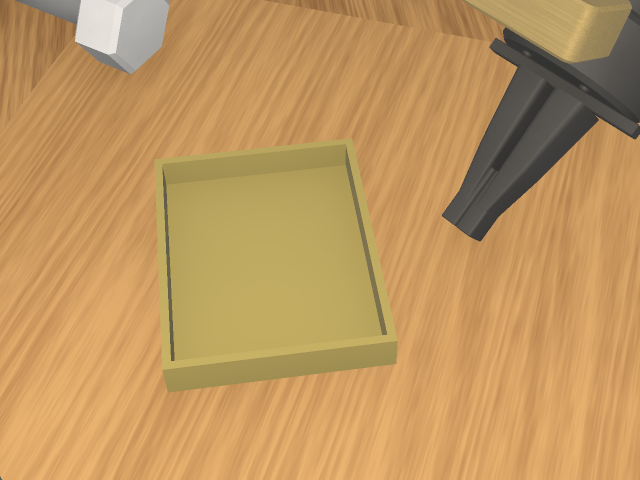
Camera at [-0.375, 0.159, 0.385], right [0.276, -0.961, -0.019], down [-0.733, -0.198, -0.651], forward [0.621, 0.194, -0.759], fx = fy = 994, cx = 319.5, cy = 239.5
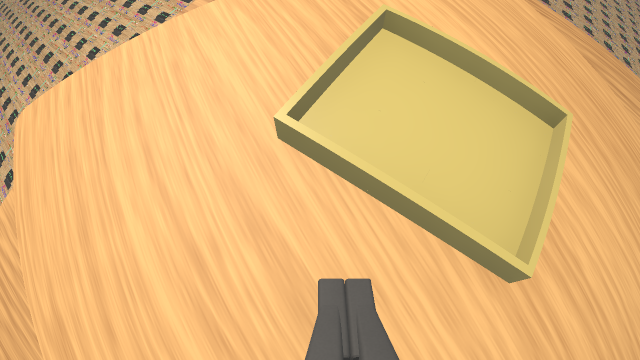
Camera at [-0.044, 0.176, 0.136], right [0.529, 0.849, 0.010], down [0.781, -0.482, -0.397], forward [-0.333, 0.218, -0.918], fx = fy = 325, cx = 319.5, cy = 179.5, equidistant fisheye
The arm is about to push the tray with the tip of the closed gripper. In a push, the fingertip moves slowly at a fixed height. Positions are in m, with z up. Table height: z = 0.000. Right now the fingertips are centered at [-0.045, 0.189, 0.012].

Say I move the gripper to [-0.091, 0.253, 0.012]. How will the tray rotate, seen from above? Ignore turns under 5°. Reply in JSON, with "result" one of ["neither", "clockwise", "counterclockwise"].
{"result": "clockwise"}

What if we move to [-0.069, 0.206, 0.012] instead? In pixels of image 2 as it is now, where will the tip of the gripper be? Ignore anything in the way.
[345, 218]
